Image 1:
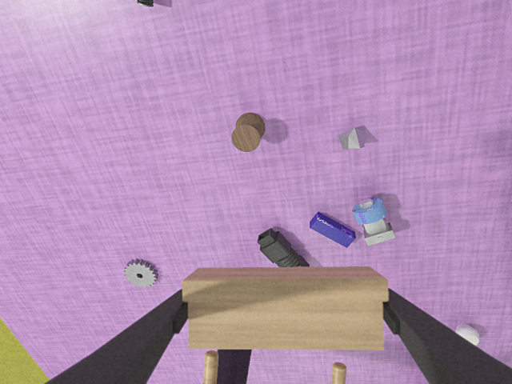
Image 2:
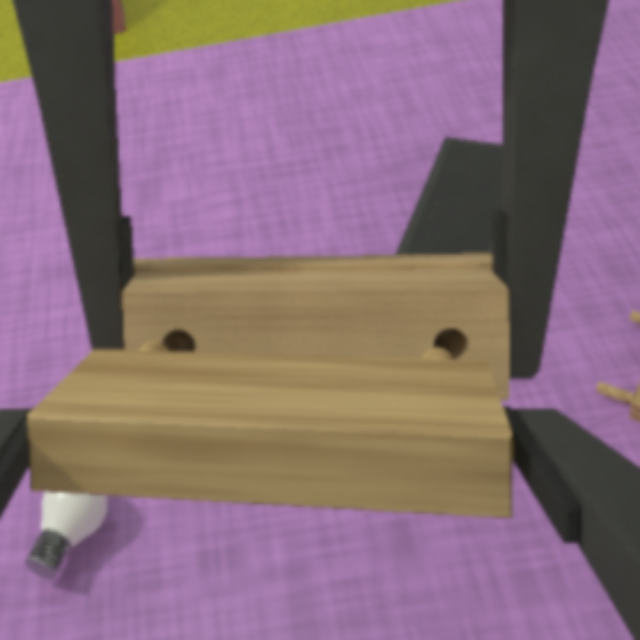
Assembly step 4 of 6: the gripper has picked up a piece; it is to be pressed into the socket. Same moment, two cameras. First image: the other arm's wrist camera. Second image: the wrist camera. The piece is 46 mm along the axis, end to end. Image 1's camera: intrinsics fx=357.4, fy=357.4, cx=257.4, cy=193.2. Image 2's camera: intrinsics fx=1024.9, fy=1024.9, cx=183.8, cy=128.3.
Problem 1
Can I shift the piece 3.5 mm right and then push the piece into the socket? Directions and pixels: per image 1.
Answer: No. Tilt the piece's rear end 4.9 degrees right, pivoting on its leading end. Then make that move, and push it straight in.
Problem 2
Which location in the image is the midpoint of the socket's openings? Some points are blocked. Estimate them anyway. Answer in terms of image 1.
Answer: (284, 338)
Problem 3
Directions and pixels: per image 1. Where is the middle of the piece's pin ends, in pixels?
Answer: (275, 358)
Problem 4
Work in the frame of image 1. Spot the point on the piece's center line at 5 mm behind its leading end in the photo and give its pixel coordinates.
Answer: (274, 372)
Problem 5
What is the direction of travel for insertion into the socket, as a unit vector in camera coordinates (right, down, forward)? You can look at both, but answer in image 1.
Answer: [-0.02, -1.00, 0.02]
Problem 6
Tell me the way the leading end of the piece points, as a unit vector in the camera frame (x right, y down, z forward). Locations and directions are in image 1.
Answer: [0.07, -1.00, 0.02]
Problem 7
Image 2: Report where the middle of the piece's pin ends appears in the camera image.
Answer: (292, 358)
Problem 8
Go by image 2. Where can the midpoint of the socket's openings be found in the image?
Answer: (312, 345)
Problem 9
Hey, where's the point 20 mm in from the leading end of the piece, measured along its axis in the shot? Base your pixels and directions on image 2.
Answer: (280, 397)
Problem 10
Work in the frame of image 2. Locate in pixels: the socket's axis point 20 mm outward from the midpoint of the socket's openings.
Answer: (315, 382)
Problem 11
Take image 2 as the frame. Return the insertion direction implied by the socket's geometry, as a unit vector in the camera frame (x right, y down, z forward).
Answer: [0.11, -0.07, 0.99]
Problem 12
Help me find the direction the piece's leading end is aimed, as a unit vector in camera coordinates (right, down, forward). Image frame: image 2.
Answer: [0.19, -0.07, 0.98]
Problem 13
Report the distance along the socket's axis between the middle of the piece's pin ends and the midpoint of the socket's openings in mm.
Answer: 7.2 mm
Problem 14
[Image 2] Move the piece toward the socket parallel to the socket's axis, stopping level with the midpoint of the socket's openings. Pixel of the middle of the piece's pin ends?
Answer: (292, 345)
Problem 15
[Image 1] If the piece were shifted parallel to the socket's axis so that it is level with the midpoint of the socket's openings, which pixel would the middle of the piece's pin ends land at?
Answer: (274, 338)
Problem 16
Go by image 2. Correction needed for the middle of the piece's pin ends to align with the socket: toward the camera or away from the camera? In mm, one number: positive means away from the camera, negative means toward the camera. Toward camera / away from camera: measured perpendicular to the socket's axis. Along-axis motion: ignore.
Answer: 0.0
